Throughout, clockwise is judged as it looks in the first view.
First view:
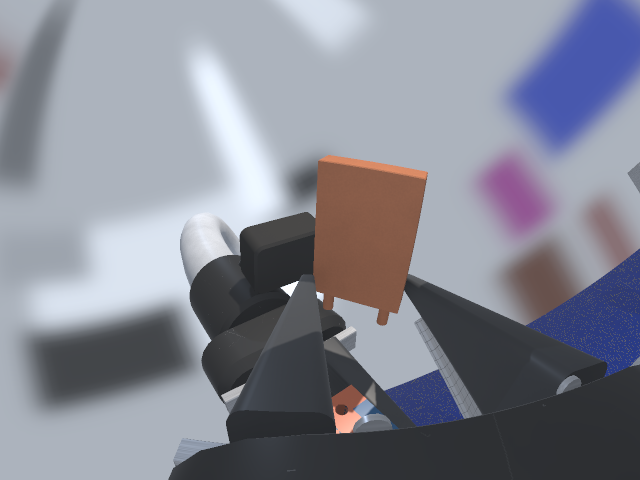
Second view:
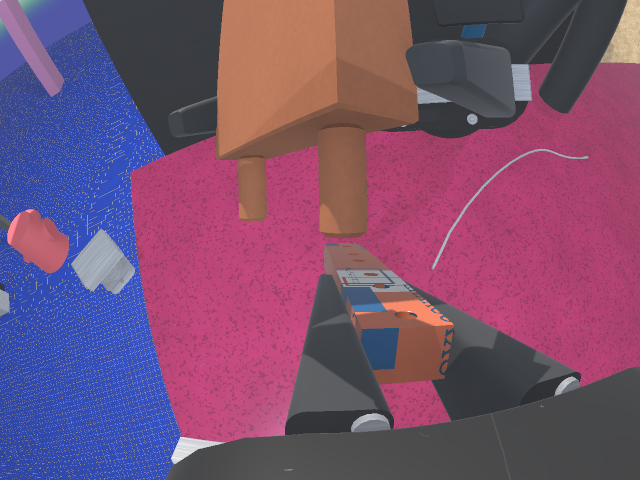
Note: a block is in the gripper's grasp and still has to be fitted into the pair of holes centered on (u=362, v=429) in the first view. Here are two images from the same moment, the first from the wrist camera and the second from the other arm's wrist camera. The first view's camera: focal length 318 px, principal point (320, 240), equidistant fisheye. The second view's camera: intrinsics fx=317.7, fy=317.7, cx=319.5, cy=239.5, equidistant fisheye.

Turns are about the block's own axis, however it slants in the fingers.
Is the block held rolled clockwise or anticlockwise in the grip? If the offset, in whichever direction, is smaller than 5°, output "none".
clockwise
